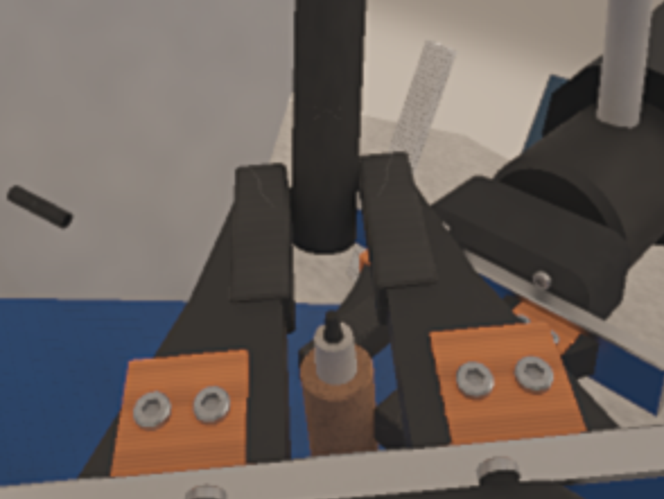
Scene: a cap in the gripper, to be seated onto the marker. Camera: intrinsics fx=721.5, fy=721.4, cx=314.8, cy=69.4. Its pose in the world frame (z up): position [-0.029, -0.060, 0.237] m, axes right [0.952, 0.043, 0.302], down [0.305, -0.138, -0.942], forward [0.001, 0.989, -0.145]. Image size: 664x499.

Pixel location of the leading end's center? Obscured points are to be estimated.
(322, 239)
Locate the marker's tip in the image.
(331, 314)
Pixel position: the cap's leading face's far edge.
(320, 224)
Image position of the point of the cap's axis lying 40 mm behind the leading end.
(329, 35)
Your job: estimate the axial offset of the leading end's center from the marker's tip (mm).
31.0 mm
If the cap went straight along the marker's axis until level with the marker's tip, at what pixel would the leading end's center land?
(334, 356)
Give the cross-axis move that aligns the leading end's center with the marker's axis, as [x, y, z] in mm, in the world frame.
[-1.9, 11.2, 3.2]
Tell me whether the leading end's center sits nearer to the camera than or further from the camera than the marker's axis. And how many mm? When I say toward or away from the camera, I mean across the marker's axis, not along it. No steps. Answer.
Nearer, 11.8 mm
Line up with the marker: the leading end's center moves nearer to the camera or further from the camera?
Further
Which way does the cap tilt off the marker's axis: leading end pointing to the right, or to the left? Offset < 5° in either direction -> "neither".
Left
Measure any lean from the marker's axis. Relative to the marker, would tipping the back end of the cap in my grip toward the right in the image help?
No
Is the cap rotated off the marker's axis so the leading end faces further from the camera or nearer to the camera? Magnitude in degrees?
Nearer, 12°
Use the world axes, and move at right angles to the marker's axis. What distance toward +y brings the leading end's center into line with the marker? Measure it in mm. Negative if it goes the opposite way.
11.2
